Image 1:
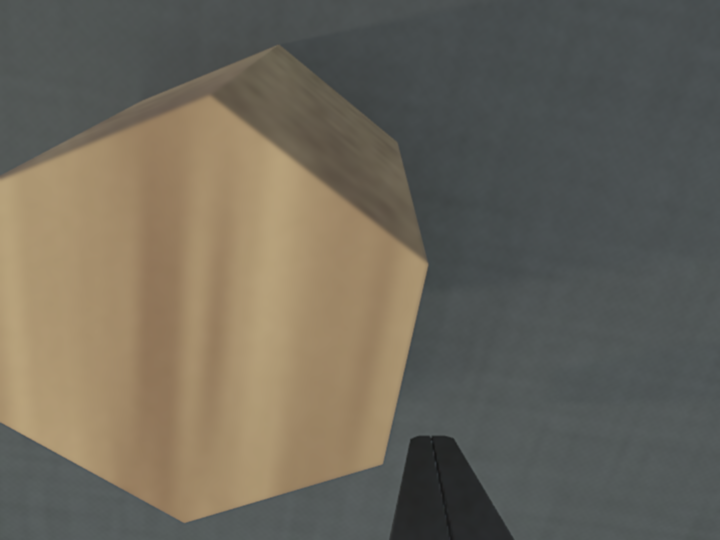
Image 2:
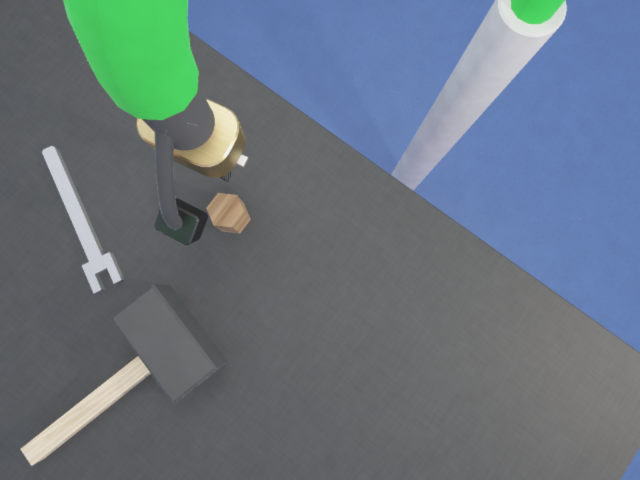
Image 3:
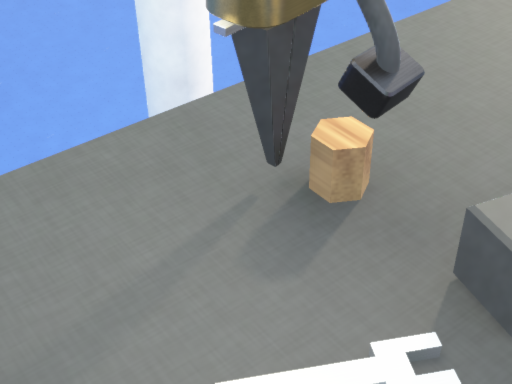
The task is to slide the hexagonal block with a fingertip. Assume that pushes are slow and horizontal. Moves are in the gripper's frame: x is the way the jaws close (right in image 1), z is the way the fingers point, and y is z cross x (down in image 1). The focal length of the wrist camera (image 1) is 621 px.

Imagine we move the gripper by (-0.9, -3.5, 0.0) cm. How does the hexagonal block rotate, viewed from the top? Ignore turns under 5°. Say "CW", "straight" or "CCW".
CCW

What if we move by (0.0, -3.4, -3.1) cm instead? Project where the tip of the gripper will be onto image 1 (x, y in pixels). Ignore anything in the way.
(474, 388)
